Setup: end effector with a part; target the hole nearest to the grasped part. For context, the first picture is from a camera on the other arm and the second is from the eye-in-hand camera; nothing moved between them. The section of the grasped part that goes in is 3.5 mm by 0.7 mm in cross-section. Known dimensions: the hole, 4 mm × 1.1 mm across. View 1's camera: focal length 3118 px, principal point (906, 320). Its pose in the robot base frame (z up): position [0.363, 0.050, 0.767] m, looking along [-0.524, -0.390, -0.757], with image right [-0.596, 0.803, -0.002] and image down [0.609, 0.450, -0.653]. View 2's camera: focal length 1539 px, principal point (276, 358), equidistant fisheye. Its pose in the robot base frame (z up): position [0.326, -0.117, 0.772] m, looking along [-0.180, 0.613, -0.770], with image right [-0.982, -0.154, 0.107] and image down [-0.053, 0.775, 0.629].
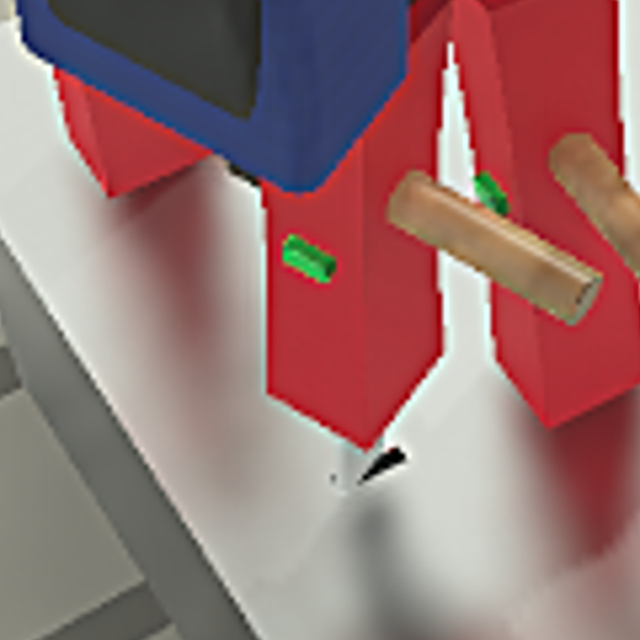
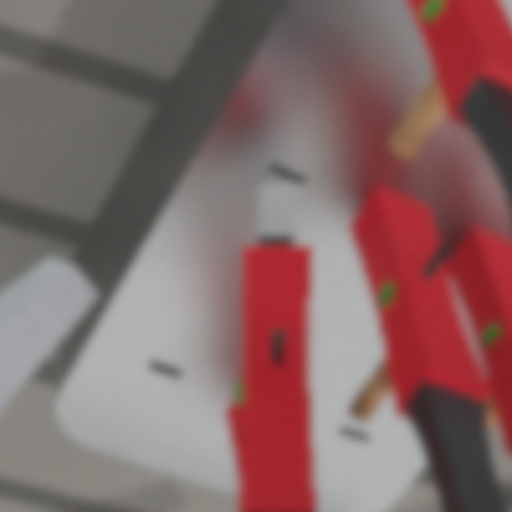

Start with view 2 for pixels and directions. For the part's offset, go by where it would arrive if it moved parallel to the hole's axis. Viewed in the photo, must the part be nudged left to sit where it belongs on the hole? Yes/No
No

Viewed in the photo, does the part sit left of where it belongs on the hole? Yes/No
Yes

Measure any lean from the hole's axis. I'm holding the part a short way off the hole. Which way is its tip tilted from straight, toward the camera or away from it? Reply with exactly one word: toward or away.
toward

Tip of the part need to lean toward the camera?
No

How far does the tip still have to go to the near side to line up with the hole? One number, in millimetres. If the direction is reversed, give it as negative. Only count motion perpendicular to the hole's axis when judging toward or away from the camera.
0.2

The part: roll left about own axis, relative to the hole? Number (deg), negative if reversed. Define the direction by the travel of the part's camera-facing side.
28.0

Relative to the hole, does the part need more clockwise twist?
Yes.

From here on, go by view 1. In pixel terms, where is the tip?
(359, 471)

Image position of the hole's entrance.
(369, 468)

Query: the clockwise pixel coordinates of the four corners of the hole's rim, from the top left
(331, 477), (397, 444), (407, 458), (340, 491)

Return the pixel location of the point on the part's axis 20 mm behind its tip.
(354, 281)

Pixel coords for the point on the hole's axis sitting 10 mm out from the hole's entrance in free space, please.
(343, 346)

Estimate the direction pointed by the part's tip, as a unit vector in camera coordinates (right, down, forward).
[-0.14, 0.49, 0.86]

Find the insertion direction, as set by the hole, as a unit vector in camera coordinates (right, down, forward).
[0.00, 0.65, 0.76]

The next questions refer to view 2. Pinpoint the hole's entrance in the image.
(287, 175)

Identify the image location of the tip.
(276, 187)

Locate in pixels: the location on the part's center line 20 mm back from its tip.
(276, 336)

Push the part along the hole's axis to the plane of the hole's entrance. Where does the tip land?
(275, 179)

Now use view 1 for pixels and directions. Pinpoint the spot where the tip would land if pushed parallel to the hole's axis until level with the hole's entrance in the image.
(362, 488)
